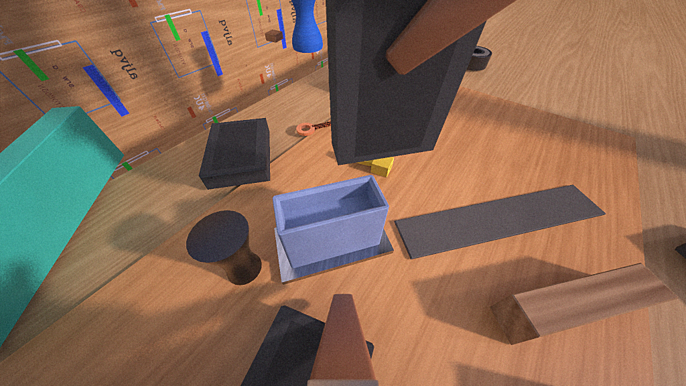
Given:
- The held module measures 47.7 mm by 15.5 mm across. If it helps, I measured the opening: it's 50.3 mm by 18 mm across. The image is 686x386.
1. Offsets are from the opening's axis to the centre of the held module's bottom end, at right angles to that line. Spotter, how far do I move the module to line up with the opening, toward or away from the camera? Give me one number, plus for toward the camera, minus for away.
+19.2 mm
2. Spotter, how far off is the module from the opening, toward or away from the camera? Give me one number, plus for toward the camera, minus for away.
-19.2 mm
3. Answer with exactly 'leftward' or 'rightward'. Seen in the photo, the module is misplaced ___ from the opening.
rightward
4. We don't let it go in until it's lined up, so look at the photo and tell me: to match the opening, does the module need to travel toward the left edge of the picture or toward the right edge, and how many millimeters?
Toward the left edge, 24.4 mm
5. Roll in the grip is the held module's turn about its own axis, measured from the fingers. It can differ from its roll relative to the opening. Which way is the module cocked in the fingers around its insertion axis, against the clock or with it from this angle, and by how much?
Against the clock, 9°
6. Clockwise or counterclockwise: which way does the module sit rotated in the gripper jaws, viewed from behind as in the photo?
Counterclockwise
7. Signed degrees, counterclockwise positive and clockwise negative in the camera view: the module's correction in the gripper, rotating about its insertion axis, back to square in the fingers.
-9°
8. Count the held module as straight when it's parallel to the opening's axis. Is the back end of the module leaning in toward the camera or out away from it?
toward
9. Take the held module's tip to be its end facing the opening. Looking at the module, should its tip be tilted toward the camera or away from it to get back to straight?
toward
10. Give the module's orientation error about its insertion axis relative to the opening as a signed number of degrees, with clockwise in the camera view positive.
4°
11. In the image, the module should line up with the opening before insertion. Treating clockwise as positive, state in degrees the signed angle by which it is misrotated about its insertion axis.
+4°
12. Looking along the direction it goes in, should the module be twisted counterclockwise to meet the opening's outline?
Yes.
